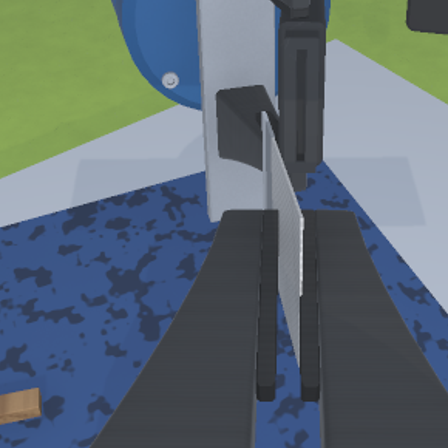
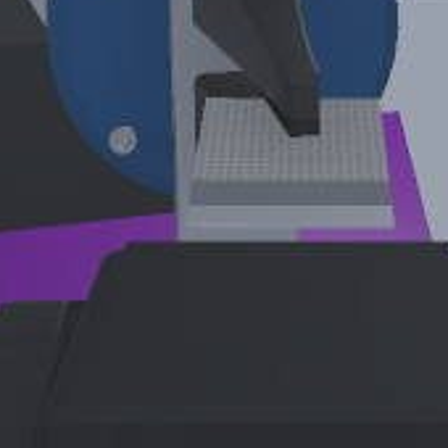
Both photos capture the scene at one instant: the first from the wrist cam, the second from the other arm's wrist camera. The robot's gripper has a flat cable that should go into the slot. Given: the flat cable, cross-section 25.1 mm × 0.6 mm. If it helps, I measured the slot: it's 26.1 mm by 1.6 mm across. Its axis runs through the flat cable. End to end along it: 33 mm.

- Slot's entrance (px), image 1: (300, 108)
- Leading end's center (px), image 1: (264, 175)
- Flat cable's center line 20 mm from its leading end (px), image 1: (284, 241)
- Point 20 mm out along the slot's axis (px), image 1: (299, 153)
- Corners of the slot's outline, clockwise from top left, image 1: (297, 50), (305, 50), (303, 162), (296, 162)
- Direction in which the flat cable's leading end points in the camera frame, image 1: [-0.16, -0.43, 0.89]
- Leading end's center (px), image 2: (290, 225)
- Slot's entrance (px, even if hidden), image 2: (289, 275)
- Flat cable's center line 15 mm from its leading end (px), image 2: (291, 162)
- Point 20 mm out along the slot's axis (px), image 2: (289, 202)
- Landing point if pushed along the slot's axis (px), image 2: (290, 332)
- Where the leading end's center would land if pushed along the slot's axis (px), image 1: (272, 108)
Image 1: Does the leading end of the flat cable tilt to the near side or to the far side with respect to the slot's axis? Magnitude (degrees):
1.5° to the far side
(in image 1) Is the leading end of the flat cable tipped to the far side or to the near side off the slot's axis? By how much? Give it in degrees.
1.5° to the far side
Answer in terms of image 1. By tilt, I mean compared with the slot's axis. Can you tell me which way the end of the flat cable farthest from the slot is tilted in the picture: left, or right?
Right
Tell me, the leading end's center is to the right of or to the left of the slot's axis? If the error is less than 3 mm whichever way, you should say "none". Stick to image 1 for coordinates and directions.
Left
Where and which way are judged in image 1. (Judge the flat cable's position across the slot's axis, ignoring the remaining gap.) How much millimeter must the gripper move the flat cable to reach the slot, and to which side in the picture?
6 mm to the right
